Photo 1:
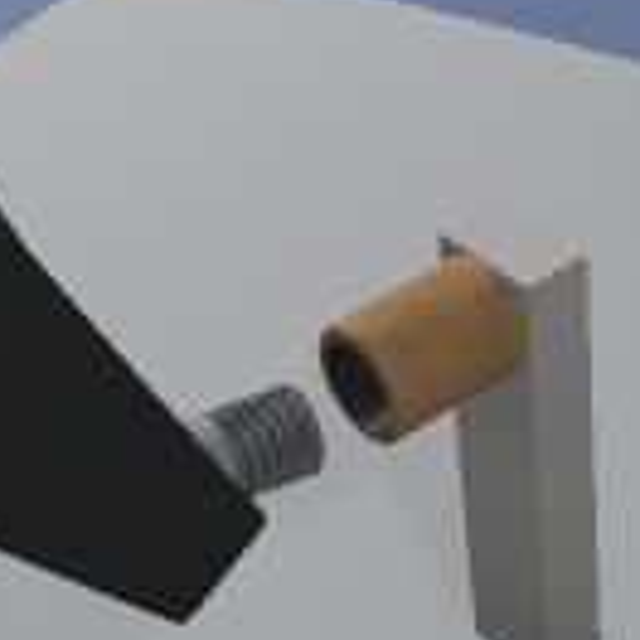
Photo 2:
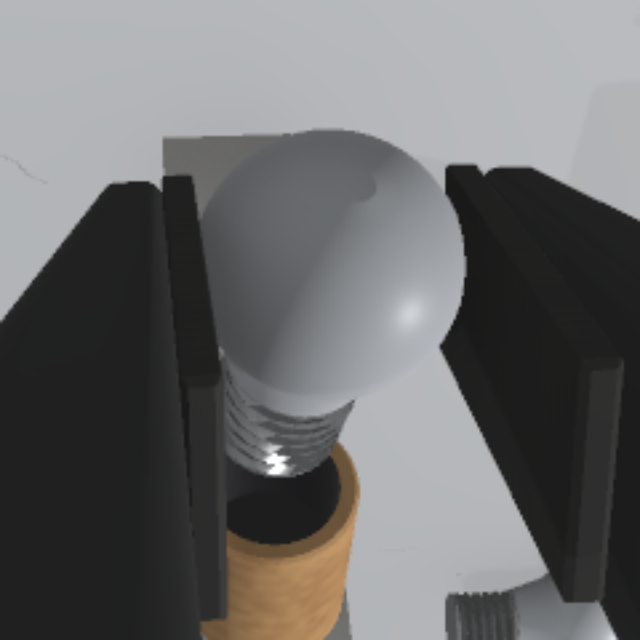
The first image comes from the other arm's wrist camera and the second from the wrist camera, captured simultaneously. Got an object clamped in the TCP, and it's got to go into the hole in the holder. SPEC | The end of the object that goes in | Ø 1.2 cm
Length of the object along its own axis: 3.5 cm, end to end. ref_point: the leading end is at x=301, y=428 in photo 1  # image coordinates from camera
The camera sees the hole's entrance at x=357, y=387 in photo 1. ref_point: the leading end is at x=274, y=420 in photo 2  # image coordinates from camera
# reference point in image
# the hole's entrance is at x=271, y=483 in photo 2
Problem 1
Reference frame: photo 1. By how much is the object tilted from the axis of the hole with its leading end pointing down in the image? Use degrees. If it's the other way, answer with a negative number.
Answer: +9
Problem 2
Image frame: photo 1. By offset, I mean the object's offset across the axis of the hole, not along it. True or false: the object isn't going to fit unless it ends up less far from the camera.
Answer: True
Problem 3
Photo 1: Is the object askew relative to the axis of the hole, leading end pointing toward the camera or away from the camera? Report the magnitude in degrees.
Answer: 0°
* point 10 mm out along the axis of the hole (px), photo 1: x=291, y=425
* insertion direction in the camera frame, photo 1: [0.69, -0.45, 0.56]
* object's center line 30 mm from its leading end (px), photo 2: x=341, y=226
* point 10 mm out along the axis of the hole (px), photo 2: x=276, y=423
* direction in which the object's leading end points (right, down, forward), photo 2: [-0.11, 0.55, 0.83]
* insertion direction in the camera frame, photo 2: [0.00, 0.64, 0.77]
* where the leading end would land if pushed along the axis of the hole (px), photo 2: x=270, y=472
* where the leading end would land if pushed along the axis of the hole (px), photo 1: x=358, y=395
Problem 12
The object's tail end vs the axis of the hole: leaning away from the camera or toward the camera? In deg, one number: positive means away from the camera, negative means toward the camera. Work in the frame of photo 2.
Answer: -5
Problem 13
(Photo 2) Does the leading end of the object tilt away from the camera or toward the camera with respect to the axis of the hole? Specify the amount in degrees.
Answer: away, 5°
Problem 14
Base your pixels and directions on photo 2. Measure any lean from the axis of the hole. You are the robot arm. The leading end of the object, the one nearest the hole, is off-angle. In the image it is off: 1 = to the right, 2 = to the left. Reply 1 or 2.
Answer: 2
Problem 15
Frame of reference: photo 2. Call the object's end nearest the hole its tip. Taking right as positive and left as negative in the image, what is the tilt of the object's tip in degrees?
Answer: -7°
